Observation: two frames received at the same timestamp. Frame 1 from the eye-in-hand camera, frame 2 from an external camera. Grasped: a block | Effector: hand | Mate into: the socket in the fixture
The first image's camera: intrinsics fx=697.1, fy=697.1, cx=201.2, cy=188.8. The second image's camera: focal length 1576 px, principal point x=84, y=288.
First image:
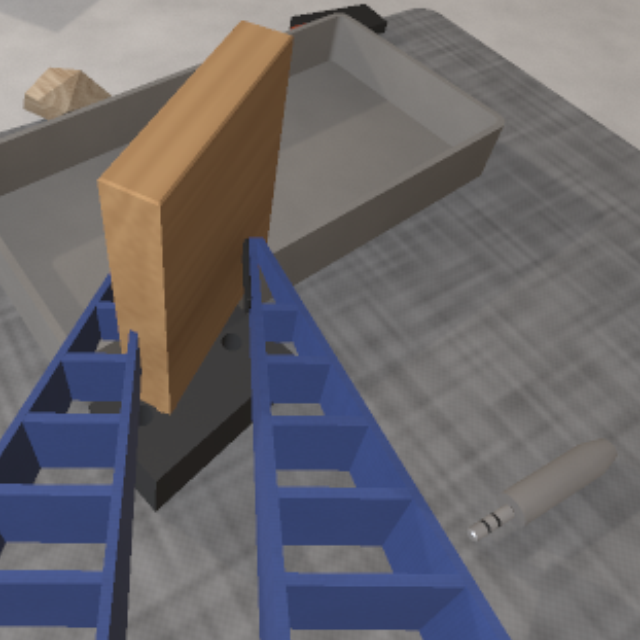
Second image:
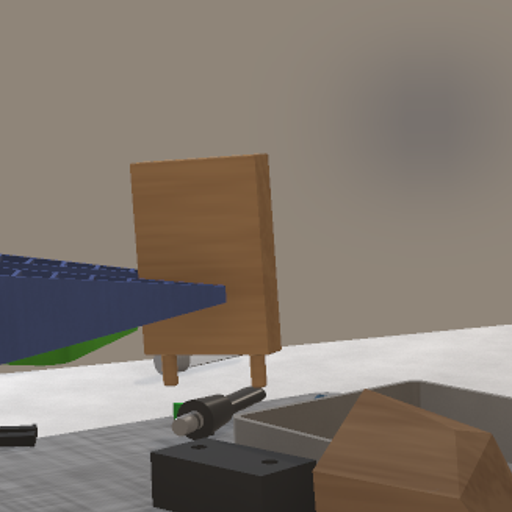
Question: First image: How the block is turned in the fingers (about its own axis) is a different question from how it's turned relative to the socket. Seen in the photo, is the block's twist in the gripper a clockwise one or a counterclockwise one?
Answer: It's a clockwise twist.
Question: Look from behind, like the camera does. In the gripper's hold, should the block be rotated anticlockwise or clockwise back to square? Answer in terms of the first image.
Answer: It should be rotated anticlockwise by 28 degrees.
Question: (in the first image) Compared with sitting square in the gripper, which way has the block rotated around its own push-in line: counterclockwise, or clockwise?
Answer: It has rotated clockwise, by 28 degrees.
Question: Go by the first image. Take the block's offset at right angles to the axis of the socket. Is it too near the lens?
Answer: Yes
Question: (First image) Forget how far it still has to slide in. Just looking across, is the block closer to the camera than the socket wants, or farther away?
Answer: closer
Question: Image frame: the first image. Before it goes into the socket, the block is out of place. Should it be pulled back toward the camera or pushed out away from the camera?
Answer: Pushed out
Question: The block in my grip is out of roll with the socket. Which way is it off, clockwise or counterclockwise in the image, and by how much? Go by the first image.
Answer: Counterclockwise, by 18°.
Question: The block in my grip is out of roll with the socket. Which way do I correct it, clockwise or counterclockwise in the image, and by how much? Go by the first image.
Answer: Clockwise, by 18°.
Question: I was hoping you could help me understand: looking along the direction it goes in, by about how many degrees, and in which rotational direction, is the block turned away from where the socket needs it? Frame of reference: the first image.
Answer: 18° counterclockwise
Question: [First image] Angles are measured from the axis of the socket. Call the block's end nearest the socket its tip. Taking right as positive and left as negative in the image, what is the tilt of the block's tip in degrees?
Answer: 2°
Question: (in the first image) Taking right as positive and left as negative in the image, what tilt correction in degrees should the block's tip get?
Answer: -2°
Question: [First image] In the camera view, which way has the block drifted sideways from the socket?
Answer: To the right
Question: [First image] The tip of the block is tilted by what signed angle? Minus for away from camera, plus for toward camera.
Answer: -2°
